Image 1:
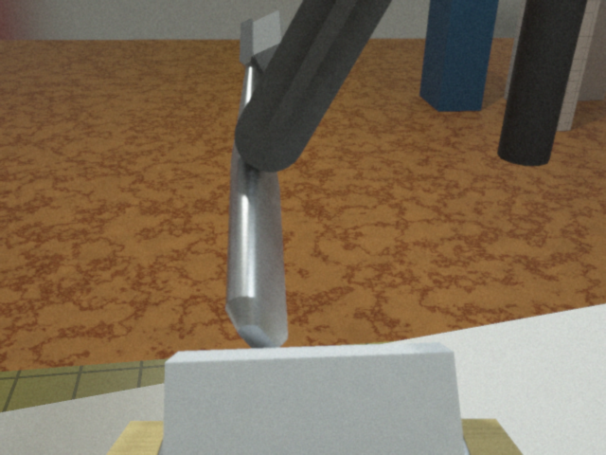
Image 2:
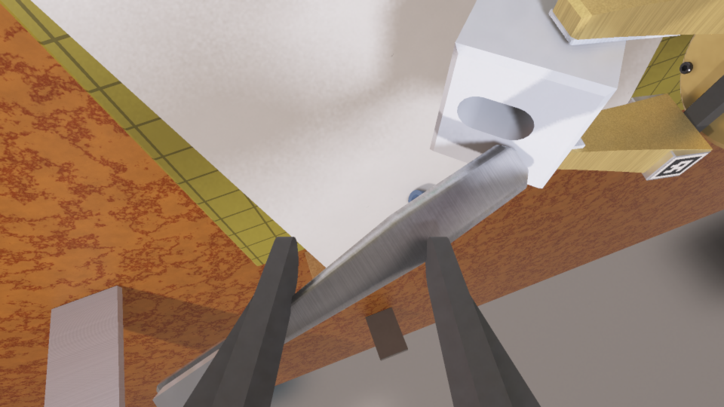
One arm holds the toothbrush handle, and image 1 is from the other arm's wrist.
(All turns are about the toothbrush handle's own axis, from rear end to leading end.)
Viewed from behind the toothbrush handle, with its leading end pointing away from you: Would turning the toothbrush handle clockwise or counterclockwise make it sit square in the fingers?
counterclockwise

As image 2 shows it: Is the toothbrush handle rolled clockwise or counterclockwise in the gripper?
clockwise

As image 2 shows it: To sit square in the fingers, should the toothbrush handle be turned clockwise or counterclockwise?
counterclockwise

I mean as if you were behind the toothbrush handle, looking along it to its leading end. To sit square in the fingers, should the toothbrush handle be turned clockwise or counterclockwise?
counterclockwise
